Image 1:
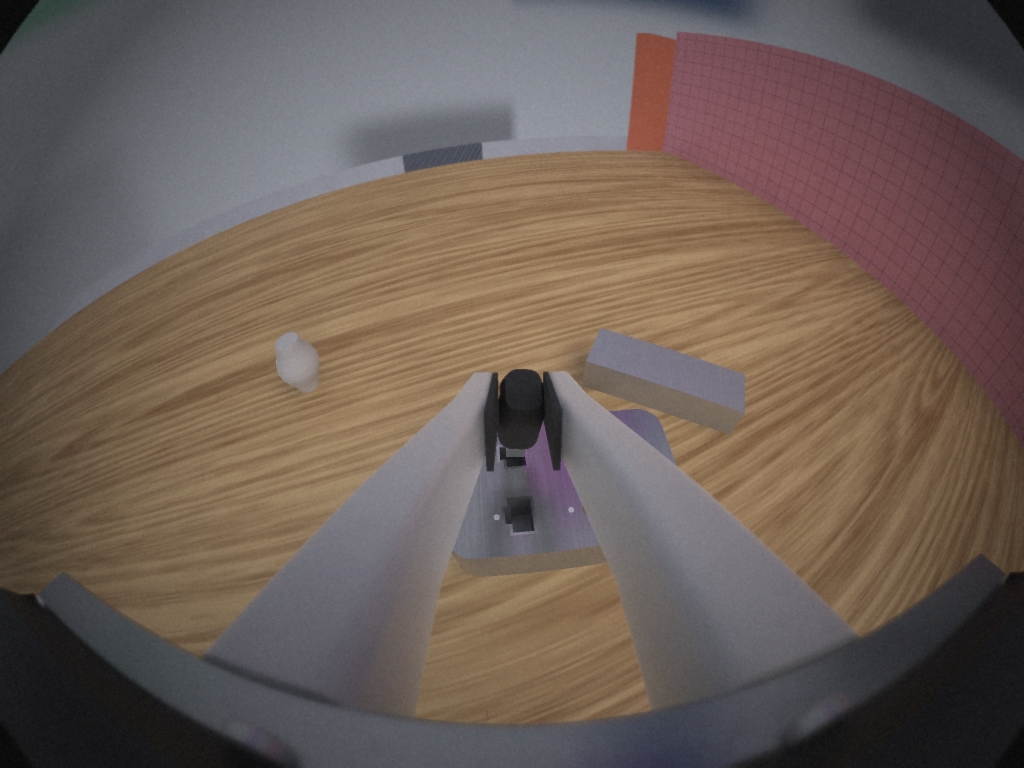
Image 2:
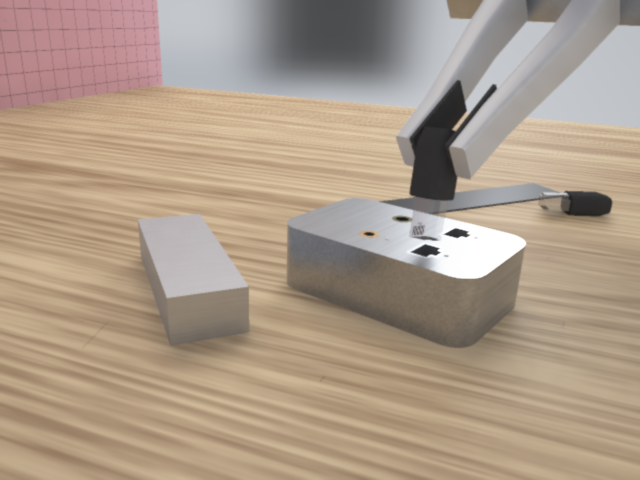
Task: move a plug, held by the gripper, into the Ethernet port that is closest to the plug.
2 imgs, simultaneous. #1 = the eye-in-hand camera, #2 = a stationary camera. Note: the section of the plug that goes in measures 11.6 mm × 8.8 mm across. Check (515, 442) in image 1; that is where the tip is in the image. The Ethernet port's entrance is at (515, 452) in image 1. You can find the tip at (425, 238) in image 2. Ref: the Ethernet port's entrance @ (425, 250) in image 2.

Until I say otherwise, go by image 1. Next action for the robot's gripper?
Tilt the plug's rear end 3.7 deg left and 12.0 deg to the far side, pivoting on its tip. Turn it 4.8 deg counterclockwise, as seen from its rear end. Shift the plug 1.2 mm to the near side. Then push it straight in.
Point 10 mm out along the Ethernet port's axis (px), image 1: (514, 437)
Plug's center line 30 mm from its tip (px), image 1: (521, 405)
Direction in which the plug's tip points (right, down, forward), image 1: [-0.05, 0.49, 0.87]
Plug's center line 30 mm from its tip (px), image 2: (438, 156)
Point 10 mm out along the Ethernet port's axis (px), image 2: (428, 225)
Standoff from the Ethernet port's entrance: 5.2 mm
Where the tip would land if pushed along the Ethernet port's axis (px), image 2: (423, 251)
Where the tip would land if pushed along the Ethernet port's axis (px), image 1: (515, 449)
